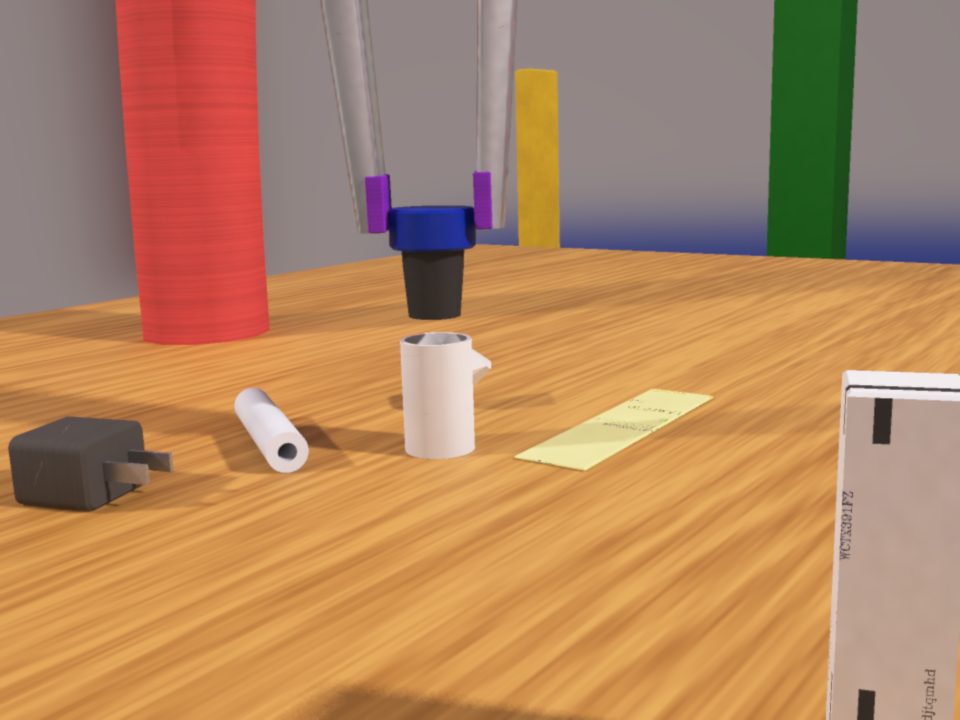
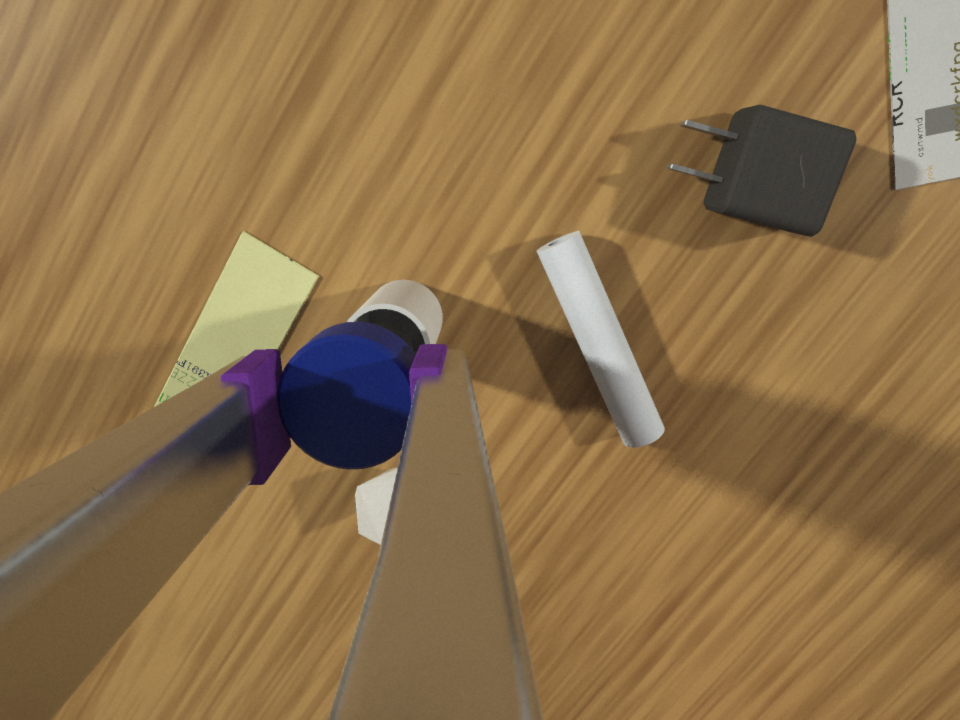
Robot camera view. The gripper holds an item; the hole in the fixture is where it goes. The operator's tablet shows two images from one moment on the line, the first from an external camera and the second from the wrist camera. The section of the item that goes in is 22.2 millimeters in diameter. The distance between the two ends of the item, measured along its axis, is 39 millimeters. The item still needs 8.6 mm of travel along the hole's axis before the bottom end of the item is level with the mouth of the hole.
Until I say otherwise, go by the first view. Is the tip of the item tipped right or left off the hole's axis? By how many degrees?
Left, 1 degree
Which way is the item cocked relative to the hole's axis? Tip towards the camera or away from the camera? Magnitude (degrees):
0 degrees
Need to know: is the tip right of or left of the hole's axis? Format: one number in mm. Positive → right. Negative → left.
0.0
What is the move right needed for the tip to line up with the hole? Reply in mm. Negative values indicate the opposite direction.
0.0
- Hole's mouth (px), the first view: (435, 338)
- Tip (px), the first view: (434, 315)
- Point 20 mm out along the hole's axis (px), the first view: (433, 284)
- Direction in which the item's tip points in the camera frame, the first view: [0.02, 0.98, 0.21]
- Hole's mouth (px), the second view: (384, 348)
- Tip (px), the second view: (379, 356)
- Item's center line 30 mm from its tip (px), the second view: (355, 392)
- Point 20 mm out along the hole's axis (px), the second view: (371, 369)
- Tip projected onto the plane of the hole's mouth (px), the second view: (384, 348)
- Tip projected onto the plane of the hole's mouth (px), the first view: (435, 339)
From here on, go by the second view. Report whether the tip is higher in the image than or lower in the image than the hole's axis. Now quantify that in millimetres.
Higher, 0.1 mm
